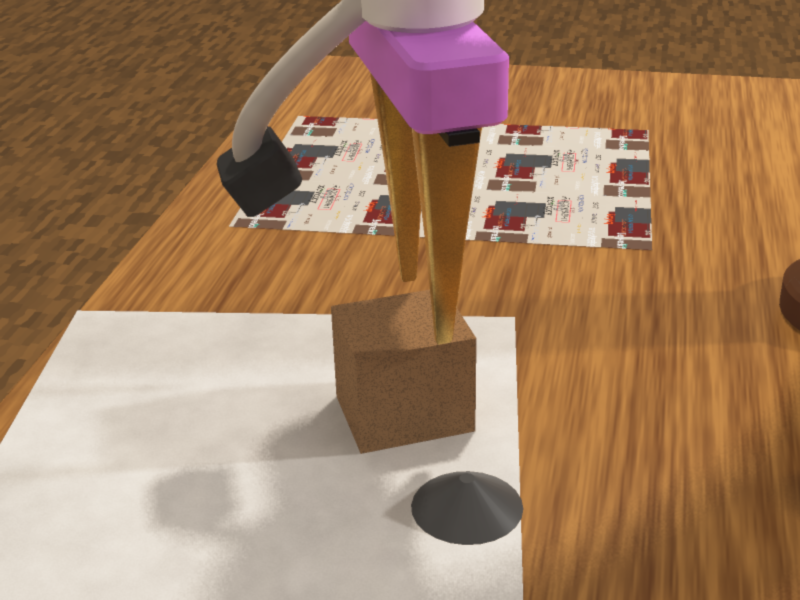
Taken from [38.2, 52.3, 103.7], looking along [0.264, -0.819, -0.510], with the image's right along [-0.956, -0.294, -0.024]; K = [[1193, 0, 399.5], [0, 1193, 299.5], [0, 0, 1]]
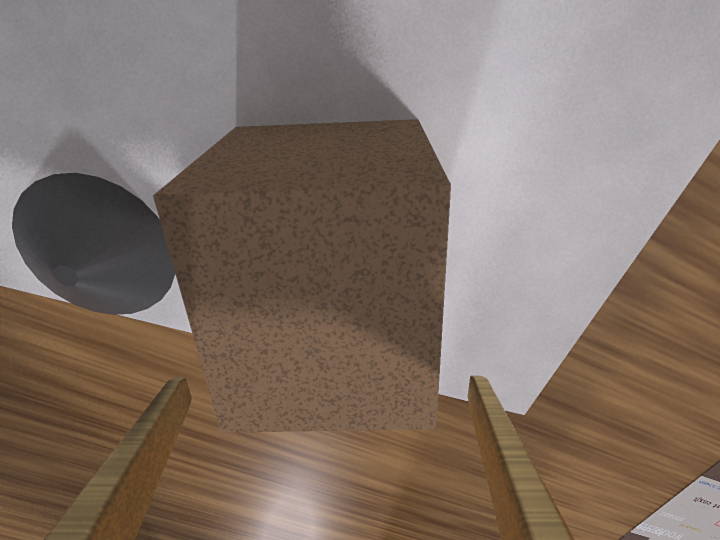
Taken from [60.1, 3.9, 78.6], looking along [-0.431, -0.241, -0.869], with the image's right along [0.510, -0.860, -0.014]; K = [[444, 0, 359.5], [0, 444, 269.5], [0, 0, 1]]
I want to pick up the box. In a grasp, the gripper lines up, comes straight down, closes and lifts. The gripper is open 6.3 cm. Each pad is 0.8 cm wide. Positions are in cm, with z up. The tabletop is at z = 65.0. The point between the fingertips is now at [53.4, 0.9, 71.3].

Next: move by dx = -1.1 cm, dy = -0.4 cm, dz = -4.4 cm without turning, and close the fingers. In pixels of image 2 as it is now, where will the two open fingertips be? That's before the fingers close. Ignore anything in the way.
[235, 317] and [429, 314]

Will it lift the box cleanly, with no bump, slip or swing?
Yes.

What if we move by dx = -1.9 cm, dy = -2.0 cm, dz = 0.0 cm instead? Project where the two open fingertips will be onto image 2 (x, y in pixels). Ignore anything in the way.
[238, 466] and [486, 465]

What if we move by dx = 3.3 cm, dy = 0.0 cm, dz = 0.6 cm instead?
[240, 298] and [587, 294]

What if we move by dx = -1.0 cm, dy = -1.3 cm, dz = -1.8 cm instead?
[243, 379] and [470, 378]
